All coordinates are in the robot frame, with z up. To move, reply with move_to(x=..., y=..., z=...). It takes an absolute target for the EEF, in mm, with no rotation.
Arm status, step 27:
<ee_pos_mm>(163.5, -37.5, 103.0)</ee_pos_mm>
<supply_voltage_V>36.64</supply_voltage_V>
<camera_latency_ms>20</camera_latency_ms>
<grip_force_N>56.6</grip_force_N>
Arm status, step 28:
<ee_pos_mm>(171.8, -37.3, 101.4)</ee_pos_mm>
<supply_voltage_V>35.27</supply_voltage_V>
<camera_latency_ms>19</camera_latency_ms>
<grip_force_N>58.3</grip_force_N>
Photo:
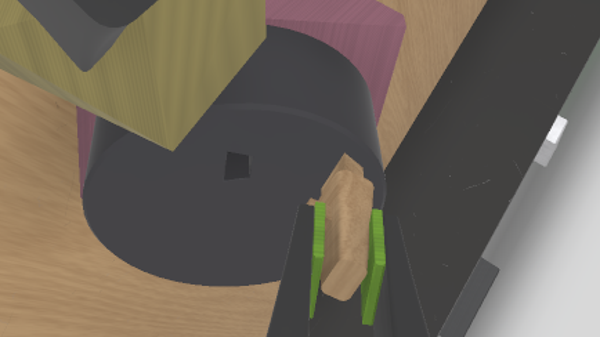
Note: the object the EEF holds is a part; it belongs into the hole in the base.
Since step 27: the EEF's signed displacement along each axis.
(8.3, 0.2, -1.6)
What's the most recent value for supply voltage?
35.27 V
